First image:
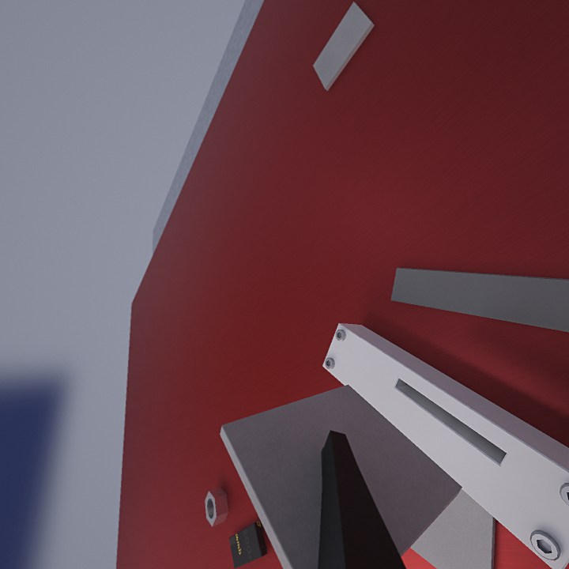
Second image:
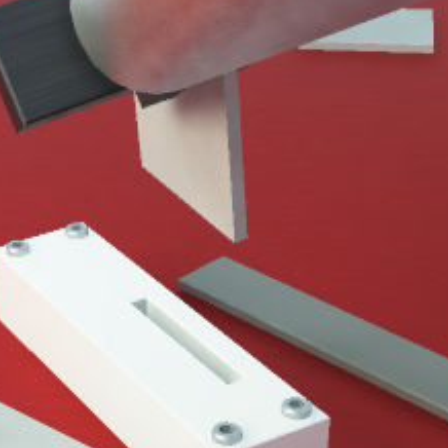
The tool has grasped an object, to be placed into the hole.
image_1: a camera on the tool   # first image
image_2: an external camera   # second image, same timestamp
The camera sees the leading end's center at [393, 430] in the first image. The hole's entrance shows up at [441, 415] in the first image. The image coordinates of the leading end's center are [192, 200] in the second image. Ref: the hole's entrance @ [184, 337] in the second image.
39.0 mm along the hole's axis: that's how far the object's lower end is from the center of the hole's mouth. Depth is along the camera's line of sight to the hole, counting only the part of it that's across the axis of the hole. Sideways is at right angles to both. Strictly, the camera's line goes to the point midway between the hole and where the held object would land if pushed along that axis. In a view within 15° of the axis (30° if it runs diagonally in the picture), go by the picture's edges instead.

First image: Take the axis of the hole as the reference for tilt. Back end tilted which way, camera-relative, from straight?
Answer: Away from the camera.
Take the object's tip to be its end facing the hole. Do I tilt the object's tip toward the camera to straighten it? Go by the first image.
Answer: No.
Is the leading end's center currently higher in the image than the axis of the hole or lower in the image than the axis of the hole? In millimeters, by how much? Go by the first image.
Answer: Higher, 0.3 mm
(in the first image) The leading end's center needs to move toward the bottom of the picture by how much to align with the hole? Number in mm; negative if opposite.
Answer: 0.3
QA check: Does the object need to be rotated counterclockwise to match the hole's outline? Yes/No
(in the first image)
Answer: Yes
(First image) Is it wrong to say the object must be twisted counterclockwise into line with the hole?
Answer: No
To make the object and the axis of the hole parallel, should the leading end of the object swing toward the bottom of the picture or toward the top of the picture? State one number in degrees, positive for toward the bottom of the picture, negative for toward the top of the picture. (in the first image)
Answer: 5.8
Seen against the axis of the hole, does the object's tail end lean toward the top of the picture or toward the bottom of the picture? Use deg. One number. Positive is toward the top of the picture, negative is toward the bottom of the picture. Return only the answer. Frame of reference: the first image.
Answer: -5.8
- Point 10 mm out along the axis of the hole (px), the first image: [430, 418]
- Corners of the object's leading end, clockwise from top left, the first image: [348, 384], [462, 486], [457, 495], [346, 391]
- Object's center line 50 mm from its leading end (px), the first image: [270, 499]
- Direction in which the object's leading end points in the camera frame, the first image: [0.80, 0.01, 0.60]
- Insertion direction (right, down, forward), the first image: [0.79, 0.14, 0.60]
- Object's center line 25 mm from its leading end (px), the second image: [184, 110]
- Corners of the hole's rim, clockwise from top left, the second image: [130, 301], [146, 296], [245, 377], [227, 383]
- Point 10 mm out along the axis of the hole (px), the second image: [185, 304]
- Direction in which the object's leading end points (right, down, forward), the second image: [0.17, 0.81, 0.56]
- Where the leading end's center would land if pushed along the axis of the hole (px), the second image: [190, 337]
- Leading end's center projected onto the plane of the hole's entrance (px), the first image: [444, 413]
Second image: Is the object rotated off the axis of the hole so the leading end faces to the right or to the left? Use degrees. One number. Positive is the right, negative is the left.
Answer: 4.8
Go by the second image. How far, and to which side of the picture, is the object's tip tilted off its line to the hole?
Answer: 4.8° to the right
